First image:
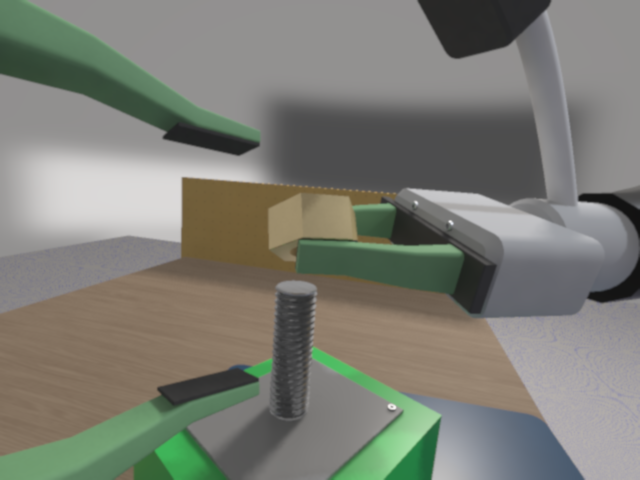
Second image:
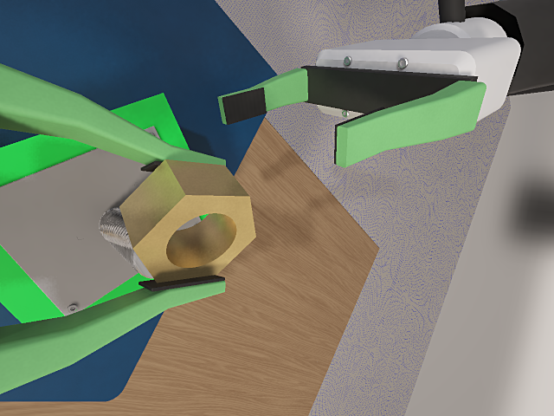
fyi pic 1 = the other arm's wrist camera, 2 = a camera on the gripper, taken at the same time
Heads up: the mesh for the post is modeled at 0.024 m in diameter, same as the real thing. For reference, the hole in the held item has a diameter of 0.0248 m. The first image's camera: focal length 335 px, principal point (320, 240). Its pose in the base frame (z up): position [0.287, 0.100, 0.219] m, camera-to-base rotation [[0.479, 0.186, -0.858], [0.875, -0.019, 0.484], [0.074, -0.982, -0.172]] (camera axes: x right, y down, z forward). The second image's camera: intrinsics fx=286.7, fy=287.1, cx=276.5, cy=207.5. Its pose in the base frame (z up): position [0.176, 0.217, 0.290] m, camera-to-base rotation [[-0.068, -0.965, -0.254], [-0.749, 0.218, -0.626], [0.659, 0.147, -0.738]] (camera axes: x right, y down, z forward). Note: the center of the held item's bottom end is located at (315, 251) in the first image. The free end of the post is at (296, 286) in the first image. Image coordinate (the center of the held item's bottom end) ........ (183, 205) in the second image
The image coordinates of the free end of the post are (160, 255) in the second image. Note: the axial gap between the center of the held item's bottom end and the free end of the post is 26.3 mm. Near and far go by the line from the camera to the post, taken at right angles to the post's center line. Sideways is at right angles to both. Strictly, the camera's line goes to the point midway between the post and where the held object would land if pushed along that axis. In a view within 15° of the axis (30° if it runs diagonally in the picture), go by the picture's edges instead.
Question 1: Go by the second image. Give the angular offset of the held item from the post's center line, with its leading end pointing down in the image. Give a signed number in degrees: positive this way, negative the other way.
-25
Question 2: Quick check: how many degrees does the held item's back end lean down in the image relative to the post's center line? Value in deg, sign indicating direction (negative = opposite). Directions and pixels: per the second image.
25
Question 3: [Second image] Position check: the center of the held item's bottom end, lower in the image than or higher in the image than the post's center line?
Higher
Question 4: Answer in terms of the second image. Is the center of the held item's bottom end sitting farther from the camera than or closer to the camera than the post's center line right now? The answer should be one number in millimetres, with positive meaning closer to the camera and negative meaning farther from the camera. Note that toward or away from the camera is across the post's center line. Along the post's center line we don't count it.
15.4
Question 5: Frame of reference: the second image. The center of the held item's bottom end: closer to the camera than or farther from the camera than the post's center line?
Closer
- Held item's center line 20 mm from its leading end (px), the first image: (313, 212)
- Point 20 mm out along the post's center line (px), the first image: (298, 251)
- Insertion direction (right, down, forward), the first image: [-0.07, 0.98, 0.17]
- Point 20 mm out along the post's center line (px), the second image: (177, 268)
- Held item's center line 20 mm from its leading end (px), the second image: (203, 241)
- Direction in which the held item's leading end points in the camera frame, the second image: [-0.52, -0.61, 0.60]
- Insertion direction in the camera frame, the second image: [-0.66, -0.15, 0.74]
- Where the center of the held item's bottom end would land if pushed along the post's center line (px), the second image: (159, 197)
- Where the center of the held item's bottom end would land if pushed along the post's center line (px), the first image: (311, 303)
